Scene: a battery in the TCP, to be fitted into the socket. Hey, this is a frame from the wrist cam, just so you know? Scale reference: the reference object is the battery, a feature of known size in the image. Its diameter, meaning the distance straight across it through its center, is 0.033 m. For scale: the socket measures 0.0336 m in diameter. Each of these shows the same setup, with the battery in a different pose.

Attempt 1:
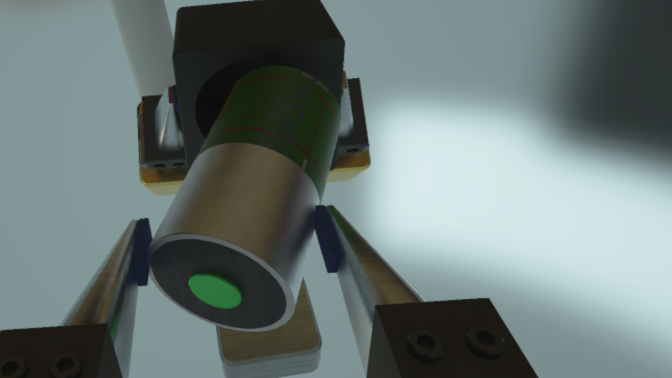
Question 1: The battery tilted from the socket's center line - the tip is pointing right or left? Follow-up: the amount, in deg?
22° right

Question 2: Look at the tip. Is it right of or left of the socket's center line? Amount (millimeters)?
9.5 mm right

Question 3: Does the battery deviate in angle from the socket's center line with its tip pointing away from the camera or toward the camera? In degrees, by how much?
3° toward

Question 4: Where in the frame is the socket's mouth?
(250, 110)

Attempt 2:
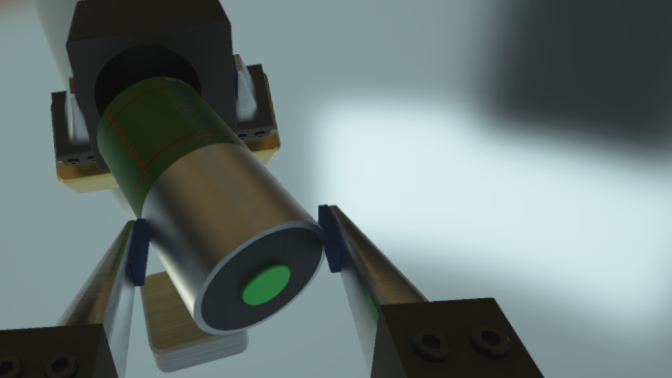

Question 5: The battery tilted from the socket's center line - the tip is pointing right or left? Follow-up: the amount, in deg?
20° left

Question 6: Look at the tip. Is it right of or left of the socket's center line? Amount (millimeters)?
0.1 mm right

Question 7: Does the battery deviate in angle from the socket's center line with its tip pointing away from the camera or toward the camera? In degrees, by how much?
6° toward

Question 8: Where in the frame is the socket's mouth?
(148, 96)

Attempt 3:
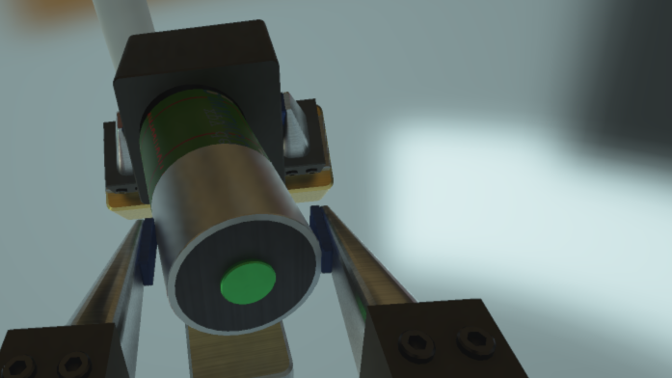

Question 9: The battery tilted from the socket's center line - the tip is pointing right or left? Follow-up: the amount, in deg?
11° left

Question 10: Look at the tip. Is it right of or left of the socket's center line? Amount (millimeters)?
0.0 mm

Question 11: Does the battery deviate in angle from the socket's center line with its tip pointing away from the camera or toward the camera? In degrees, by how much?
2° away

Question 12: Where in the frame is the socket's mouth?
(193, 133)

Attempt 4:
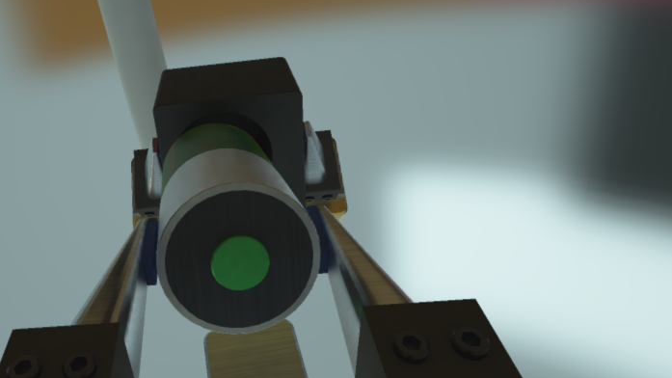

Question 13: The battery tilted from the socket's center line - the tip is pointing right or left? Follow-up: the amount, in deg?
4° left

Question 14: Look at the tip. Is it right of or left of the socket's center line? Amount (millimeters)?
3.0 mm left

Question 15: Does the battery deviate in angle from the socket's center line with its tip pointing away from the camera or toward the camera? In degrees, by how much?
13° away

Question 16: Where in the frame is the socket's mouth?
(223, 157)

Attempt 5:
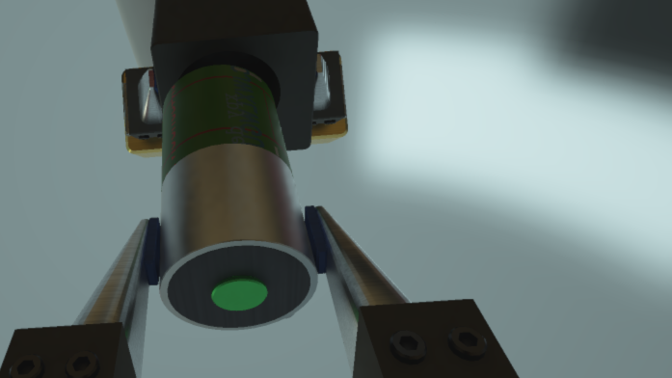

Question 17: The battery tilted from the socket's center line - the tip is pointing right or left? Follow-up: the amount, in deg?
2° left

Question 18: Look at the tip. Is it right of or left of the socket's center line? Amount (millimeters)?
3.0 mm left

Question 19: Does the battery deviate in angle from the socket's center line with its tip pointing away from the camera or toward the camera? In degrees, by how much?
1° away

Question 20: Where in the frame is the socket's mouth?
(227, 97)
